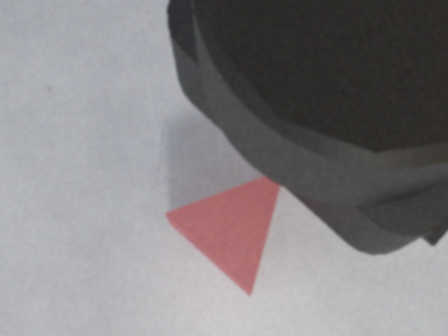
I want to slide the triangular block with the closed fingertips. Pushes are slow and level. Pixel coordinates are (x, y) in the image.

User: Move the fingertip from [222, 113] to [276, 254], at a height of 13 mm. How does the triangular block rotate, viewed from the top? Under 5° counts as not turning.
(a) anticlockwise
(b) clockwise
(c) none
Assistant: b
